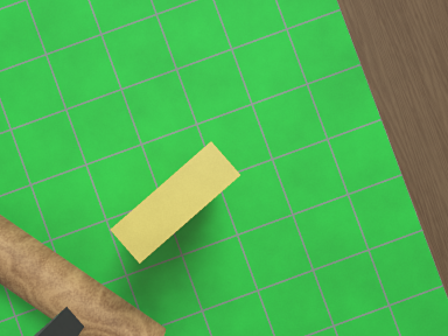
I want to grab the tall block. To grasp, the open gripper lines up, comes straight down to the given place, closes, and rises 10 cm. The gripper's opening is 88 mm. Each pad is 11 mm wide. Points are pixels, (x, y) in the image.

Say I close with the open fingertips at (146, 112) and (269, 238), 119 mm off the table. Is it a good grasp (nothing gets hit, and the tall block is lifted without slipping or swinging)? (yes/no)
no
